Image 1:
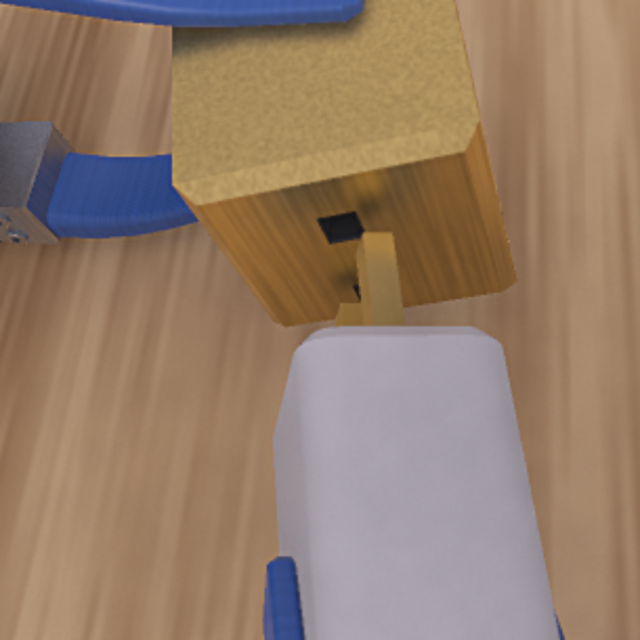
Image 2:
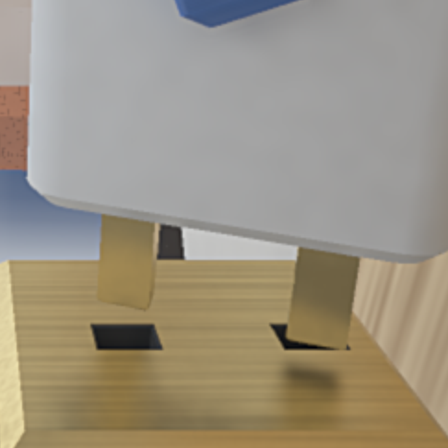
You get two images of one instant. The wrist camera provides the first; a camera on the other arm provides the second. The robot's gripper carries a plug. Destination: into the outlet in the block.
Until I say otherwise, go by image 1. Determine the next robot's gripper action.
Twist the plug 21 deg anticlockwise, as seen from its tail end. Then push it straight in.
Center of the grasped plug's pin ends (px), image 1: [361, 277]
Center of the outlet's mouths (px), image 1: [359, 262]
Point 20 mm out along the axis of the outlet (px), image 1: [375, 393]
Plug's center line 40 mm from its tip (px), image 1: [395, 569]
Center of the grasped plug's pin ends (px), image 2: [217, 318]
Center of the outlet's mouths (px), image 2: [217, 336]
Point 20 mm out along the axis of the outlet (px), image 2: [232, 183]
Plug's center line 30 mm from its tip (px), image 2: [242, 78]
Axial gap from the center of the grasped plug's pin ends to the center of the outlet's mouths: 3 mm
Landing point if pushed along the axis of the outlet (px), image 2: [215, 336]
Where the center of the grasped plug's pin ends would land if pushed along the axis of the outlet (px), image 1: [359, 261]
